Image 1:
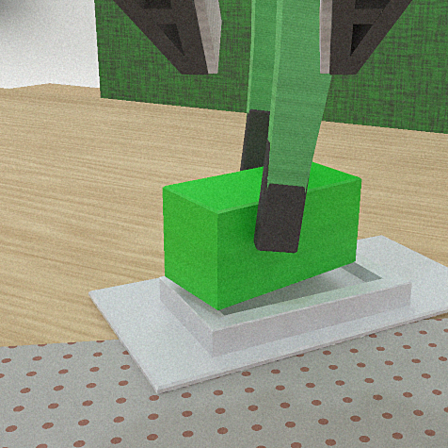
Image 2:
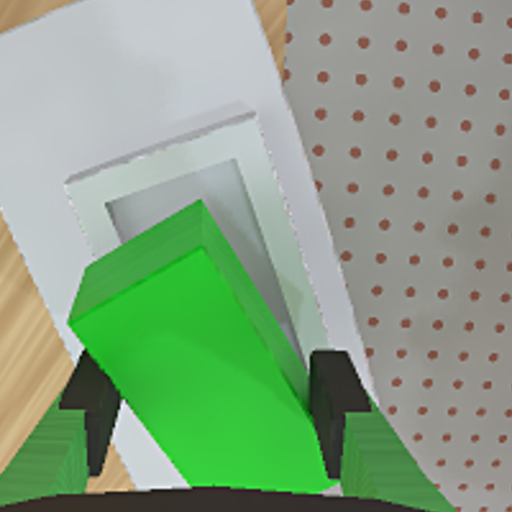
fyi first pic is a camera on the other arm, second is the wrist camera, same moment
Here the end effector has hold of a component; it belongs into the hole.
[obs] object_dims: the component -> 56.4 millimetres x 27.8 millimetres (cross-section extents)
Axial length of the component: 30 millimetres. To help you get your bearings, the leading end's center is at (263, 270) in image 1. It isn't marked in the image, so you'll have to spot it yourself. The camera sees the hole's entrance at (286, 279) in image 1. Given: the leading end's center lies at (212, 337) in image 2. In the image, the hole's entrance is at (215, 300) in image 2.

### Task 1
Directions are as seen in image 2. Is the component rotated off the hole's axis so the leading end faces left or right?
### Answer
Left
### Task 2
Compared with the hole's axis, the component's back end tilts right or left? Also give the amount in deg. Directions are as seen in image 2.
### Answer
Right, 2°
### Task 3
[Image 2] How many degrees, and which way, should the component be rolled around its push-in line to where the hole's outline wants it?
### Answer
11° clockwise.
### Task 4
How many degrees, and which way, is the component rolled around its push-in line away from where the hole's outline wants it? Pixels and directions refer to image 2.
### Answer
11° counterclockwise.
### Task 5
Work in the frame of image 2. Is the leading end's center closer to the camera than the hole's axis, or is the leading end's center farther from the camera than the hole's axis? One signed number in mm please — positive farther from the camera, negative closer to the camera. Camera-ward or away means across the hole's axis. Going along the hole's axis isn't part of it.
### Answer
7.2
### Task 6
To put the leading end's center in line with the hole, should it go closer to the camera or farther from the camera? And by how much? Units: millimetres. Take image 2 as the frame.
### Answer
Closer, 7.2 mm
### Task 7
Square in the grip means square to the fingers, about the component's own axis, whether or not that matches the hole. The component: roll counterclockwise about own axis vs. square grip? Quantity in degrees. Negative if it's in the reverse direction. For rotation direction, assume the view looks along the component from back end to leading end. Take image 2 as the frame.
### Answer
31
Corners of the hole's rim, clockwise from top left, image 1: (186, 280), (334, 250), (383, 278), (224, 315)
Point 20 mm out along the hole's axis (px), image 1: (287, 220)
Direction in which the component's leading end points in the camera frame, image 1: [-0.05, 0.94, 0.33]
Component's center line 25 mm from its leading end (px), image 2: (216, 394)
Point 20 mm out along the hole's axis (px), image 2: (214, 341)
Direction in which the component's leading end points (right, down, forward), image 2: [-0.02, -0.51, 0.86]
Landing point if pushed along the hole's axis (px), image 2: (212, 330)
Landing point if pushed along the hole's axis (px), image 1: (263, 279)
